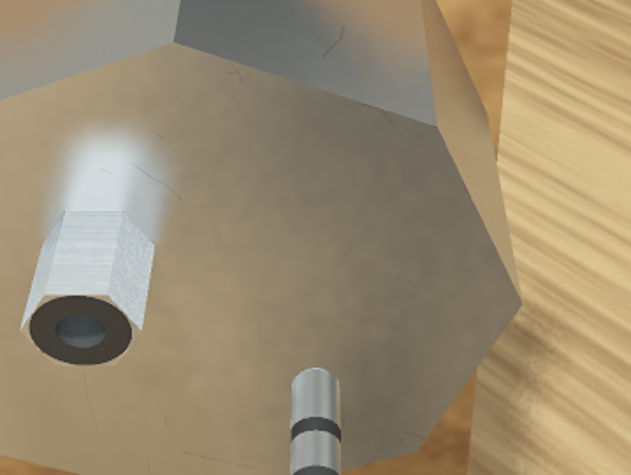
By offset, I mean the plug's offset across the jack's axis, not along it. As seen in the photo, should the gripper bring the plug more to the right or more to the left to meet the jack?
It should bring it more to the left.

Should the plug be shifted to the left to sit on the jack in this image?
Yes

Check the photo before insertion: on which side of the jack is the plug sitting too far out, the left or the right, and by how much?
The right, 19 mm

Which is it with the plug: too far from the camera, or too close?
Too close to the camera, 11 mm.

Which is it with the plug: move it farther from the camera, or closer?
Move it farther from the camera, 11 mm.

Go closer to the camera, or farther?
Farther.
